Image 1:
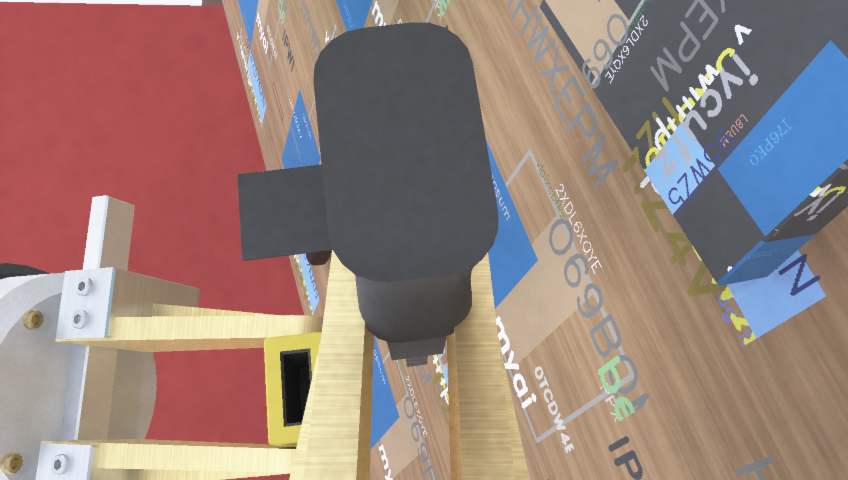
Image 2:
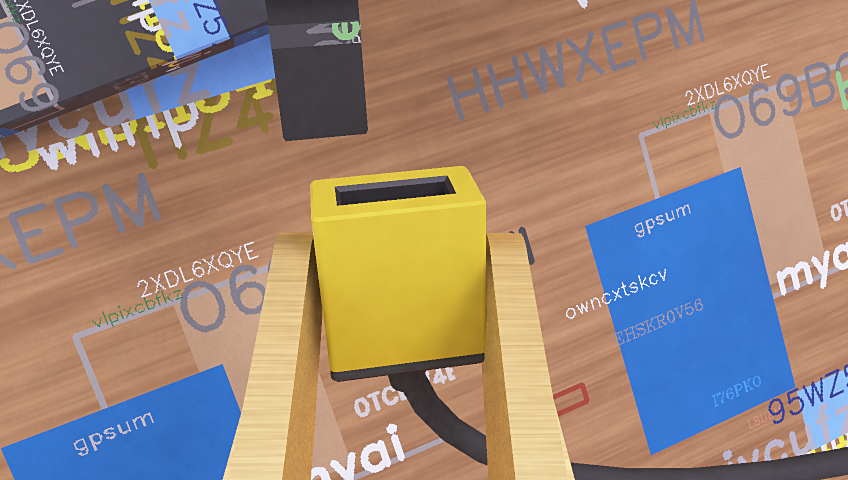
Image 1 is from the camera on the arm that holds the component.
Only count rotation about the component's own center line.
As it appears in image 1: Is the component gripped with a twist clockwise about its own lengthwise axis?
no
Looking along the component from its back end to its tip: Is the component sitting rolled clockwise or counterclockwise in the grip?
counterclockwise
